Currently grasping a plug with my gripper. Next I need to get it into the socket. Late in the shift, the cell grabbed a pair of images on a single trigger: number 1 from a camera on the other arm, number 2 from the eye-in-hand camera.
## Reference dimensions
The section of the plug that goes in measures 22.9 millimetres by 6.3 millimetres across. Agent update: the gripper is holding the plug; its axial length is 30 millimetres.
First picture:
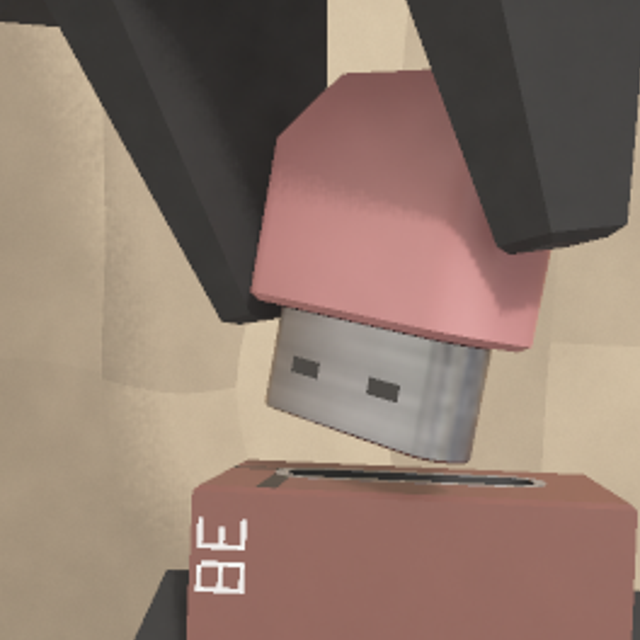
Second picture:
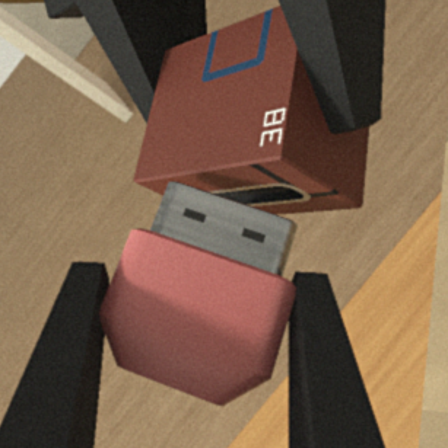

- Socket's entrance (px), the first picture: (410, 477)
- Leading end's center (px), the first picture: (360, 431)
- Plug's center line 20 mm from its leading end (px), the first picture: (402, 202)
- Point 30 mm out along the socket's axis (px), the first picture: (424, 161)
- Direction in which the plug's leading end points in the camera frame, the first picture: [-0.19, 0.98, 0.09]
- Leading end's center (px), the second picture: (232, 204)
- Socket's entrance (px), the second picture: (247, 197)
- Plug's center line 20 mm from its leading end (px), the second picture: (192, 320)
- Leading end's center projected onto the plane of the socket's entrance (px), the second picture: (236, 178)
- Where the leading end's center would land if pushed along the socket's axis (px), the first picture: (357, 485)
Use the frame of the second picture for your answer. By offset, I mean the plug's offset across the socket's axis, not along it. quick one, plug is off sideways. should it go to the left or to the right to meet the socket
to the right
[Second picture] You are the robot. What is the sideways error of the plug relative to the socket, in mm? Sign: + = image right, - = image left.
-2 mm
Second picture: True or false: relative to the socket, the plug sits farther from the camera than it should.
False
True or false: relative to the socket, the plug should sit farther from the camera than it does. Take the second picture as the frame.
True
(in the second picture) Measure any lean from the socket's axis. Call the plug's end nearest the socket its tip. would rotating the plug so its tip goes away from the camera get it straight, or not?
yes
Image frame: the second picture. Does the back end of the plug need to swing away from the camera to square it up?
No
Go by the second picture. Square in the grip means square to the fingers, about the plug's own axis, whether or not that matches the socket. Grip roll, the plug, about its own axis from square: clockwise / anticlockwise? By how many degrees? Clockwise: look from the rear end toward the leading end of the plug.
Anticlockwise, 2°
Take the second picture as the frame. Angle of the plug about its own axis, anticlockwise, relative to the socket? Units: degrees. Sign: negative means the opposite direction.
-44
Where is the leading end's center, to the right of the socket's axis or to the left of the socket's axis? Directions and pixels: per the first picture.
Left
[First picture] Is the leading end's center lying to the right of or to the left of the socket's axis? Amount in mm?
Left, 5 mm
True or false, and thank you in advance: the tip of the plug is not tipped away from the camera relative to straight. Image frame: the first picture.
False
